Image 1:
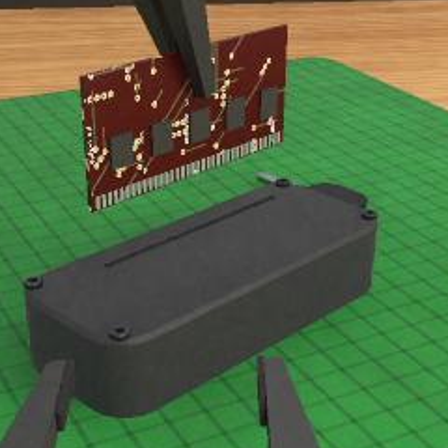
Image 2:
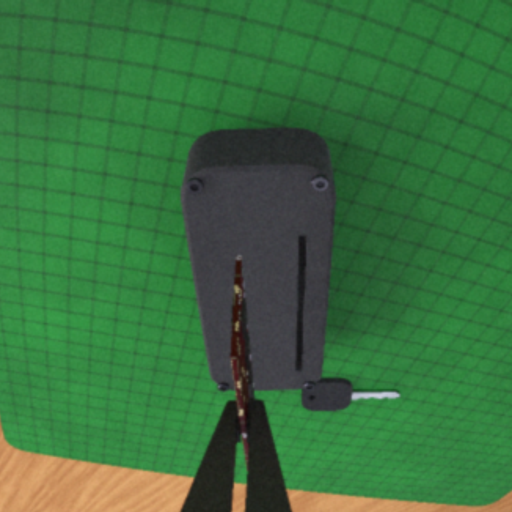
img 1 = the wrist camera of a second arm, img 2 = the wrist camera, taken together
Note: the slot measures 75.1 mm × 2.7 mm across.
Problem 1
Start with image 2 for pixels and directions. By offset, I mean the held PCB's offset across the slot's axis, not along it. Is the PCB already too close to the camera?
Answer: Yes
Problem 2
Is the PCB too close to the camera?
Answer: Yes.
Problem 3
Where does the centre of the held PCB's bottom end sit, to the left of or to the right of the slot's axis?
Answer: left
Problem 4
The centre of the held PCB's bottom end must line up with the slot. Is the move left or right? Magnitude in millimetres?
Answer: right, 19 mm
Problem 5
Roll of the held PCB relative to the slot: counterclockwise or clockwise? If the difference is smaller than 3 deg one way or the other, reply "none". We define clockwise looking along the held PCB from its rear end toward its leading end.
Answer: none
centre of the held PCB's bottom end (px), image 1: (193, 174)
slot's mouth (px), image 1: (195, 228)
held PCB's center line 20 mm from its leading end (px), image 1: (193, 104)
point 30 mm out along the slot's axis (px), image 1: (195, 139)
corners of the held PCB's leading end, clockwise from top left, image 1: (93, 209), (275, 142), (279, 143), (97, 211)
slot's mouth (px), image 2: (300, 312)
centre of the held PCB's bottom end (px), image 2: (246, 341)
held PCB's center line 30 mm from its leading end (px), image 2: (244, 421)
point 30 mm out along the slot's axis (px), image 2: (303, 376)
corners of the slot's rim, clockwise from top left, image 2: (298, 237), (306, 237), (302, 370), (295, 370)
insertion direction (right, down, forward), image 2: [-0.01, -0.81, 0.59]
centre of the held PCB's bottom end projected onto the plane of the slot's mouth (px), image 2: (248, 277)
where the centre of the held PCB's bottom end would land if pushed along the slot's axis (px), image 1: (194, 266)
